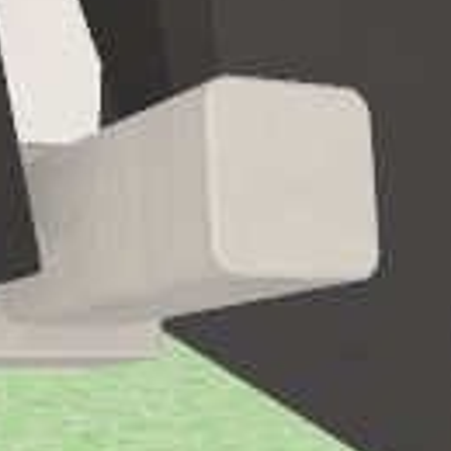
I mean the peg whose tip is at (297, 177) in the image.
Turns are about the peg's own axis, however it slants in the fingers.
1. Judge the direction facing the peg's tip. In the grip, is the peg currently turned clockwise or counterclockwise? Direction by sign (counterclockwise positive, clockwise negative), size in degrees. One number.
-15
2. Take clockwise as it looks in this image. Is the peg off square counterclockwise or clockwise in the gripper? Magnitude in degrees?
Clockwise, 15°
